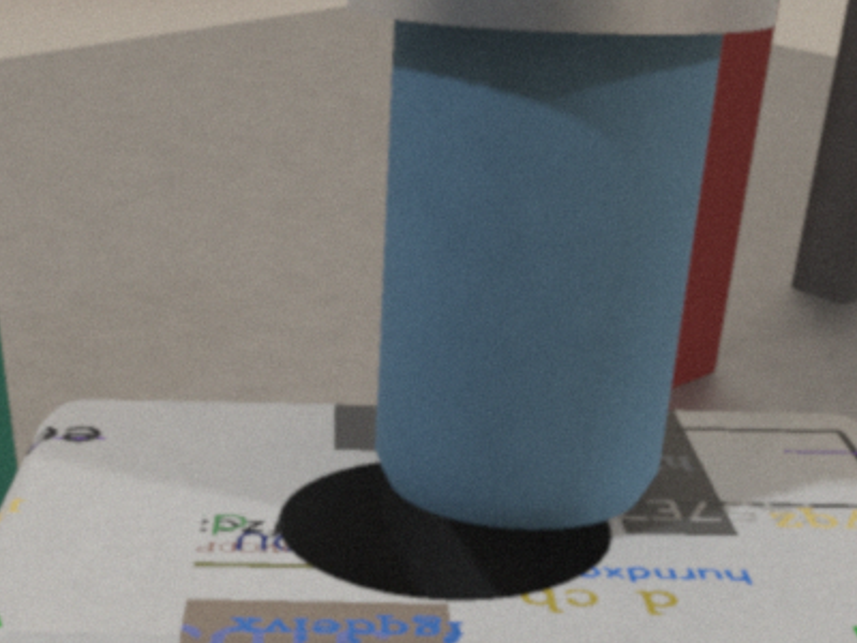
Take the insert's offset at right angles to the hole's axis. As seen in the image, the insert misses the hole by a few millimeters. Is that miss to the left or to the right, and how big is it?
To the right, 3.6 mm
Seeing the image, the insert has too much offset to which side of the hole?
The right
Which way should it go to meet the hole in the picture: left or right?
Left
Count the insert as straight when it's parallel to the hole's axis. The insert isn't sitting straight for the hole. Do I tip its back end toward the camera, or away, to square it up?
Toward
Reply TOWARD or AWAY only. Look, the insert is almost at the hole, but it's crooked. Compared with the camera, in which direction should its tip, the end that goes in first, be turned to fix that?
AWAY
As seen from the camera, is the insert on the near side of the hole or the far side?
far
